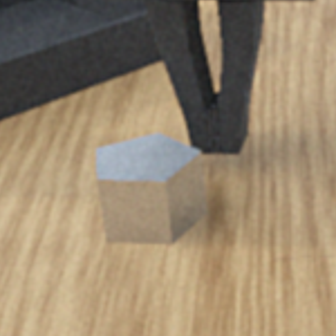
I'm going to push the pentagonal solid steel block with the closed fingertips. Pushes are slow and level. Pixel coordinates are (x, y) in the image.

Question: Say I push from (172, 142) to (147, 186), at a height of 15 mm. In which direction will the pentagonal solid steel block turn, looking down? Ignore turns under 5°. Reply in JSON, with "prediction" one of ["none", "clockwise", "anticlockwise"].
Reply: {"prediction": "none"}
